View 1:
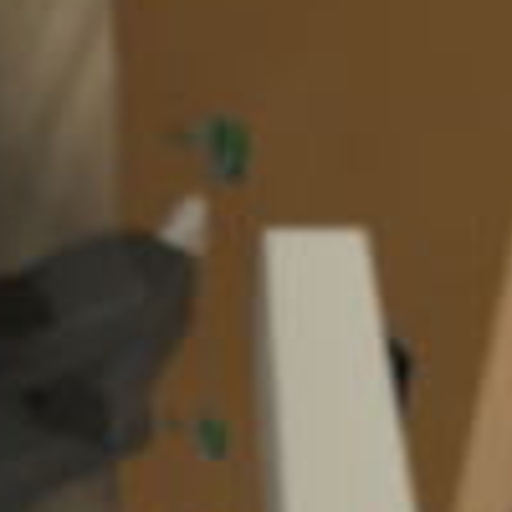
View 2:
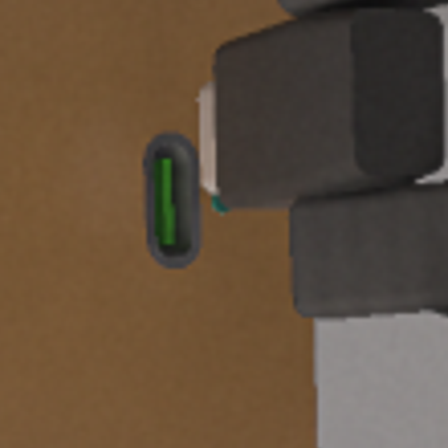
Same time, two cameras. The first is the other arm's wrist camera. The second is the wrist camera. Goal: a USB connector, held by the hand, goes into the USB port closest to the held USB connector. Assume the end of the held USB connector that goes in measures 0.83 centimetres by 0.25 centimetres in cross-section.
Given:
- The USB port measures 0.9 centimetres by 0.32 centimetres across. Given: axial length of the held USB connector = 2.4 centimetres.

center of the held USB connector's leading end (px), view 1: (194, 220)
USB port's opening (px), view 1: (226, 151)
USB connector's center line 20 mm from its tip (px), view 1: (98, 375)
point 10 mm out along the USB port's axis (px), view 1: (179, 224)
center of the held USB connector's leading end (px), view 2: (213, 138)
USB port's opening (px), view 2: (172, 200)
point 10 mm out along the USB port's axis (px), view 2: (237, 185)
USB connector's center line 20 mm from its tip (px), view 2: (361, 101)
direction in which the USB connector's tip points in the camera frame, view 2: [-0.36, -0.07, 0.93]
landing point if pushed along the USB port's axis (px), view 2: (172, 149)
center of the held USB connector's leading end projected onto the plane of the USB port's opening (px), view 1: (224, 174)
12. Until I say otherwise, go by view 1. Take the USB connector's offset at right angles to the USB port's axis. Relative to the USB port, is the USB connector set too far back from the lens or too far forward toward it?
Too far back from the lens, 3.8 mm.
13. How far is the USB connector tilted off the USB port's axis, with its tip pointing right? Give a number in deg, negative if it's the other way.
-1
